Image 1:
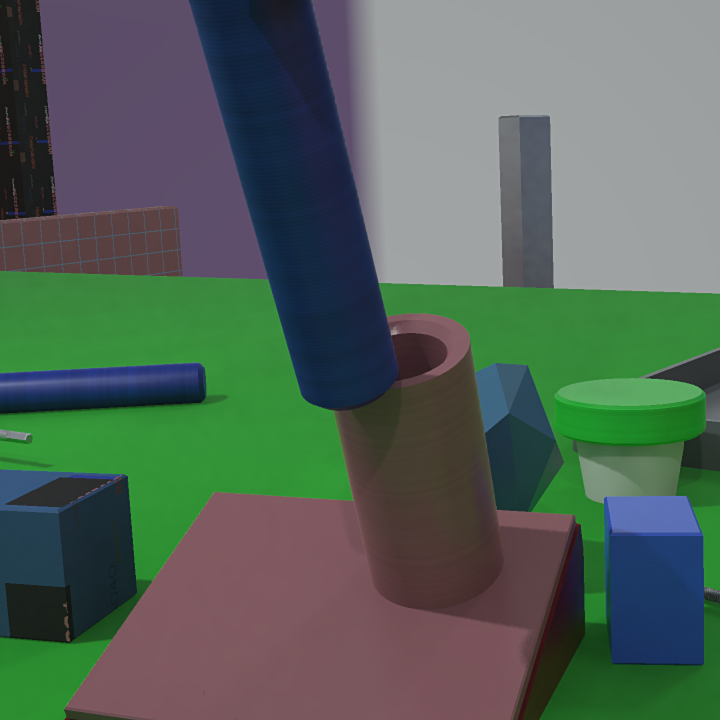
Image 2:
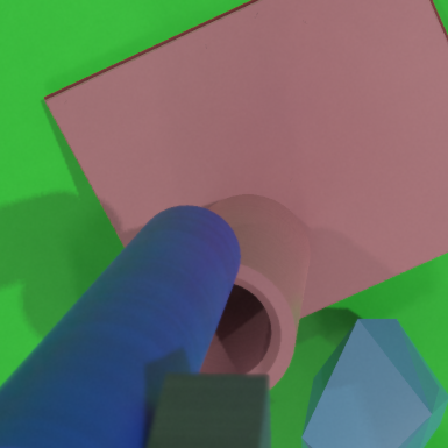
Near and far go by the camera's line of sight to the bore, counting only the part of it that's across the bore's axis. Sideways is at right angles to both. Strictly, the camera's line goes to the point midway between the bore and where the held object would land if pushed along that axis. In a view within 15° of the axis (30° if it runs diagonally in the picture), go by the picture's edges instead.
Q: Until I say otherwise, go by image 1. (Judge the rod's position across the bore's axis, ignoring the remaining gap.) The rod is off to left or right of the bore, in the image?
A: Left

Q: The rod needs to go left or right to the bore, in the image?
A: Right

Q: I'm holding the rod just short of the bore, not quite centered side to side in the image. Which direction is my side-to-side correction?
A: Rightward.

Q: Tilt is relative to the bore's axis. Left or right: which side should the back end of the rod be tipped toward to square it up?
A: Right

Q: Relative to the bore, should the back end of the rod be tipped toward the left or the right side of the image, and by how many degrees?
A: Toward the right side, 2 degrees

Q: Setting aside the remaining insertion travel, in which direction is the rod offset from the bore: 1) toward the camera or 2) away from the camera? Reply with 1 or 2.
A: 1
